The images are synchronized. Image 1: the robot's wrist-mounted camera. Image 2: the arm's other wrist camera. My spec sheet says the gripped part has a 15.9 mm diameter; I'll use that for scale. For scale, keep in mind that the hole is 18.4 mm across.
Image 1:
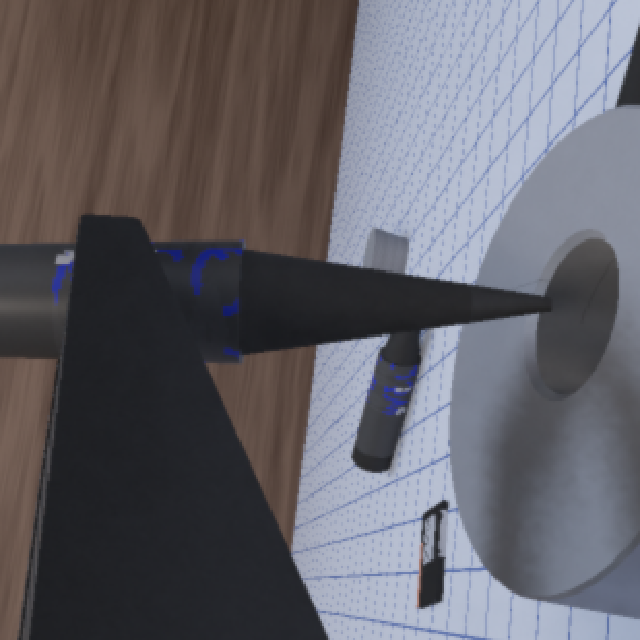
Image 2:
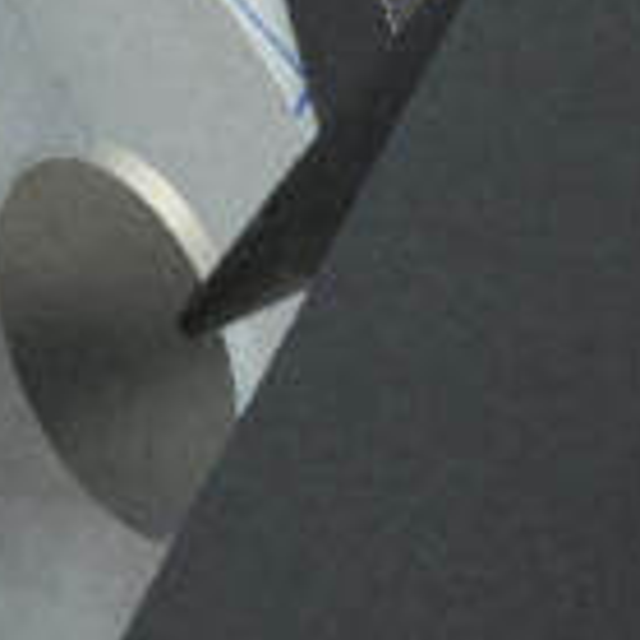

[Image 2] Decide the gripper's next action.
Tilt the gripped part's back end 12° down in the image and 11° away from the camera, pivoting on its leading end. Move the gripped part 1.0 mm toward the camera. Then slide it straight in.
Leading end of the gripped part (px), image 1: [551, 304]
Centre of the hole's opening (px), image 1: [568, 315]
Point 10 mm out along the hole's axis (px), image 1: [478, 301]
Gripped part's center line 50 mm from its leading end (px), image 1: [120, 301]
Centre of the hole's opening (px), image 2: [134, 336]
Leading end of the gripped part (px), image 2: [190, 325]
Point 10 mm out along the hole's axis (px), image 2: [308, 261]
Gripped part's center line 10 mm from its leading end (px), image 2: [323, 218]
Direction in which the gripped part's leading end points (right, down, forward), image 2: [-0.65, 0.55, 0.52]
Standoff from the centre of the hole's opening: 2.4 mm
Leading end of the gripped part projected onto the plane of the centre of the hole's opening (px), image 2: [149, 343]
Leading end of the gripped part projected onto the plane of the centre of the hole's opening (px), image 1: [572, 307]
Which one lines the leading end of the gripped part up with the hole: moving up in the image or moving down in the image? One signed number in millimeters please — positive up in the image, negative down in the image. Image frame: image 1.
-1.0
